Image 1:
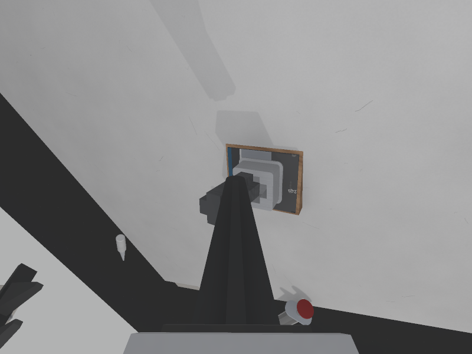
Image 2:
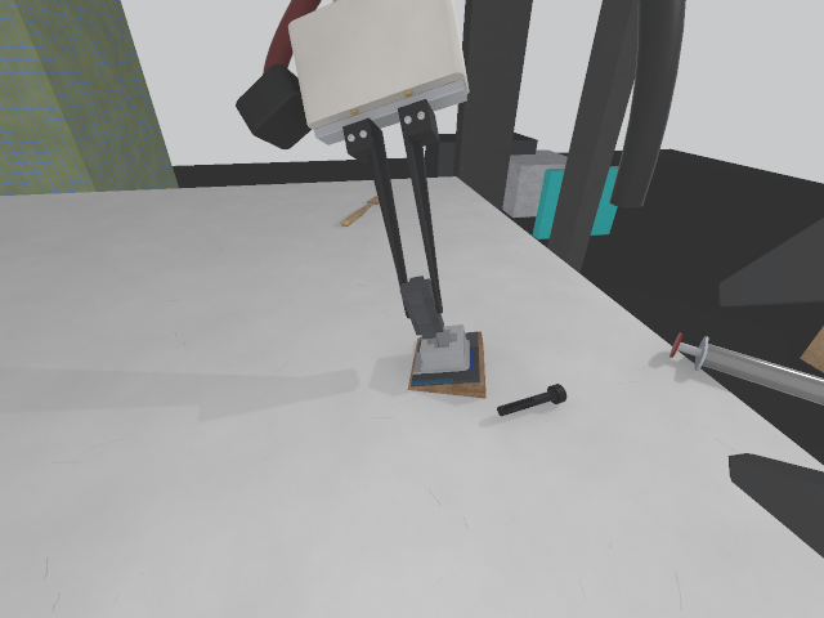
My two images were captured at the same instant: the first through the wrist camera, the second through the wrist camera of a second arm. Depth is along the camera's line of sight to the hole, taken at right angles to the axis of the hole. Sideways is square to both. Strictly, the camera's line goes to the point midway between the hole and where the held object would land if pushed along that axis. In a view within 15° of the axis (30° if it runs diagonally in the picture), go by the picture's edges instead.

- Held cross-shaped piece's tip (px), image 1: (246,186)
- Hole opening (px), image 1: (252,189)
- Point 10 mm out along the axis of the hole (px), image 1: (246,196)
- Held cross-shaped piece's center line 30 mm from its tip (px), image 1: (220,205)
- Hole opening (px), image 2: (442,338)
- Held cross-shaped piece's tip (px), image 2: (430,329)
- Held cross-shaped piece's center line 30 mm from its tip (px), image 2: (417,293)
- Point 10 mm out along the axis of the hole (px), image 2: (439,326)
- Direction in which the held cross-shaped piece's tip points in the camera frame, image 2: [0.30, 0.78, 0.55]
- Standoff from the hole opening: 0.0084 m
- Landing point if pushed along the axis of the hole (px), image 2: (432,339)
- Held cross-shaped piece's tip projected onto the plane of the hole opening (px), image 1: (251,180)
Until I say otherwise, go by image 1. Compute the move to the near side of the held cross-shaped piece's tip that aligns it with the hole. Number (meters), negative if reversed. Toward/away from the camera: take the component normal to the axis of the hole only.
-0.0048
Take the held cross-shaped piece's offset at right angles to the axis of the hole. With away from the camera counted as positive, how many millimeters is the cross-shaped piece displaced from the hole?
-4.8 mm
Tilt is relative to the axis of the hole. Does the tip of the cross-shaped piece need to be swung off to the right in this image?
No.
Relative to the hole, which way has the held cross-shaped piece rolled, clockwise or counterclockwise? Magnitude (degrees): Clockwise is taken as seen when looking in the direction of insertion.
Clockwise, 2°
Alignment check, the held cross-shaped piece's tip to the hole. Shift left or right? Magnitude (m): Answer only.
Right, 0.0042 m
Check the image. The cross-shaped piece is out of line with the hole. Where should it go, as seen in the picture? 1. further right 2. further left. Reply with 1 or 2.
1
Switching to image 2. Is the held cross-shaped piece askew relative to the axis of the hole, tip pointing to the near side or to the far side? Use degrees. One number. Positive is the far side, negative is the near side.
4
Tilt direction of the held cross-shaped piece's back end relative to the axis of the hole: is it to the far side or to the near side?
Near side
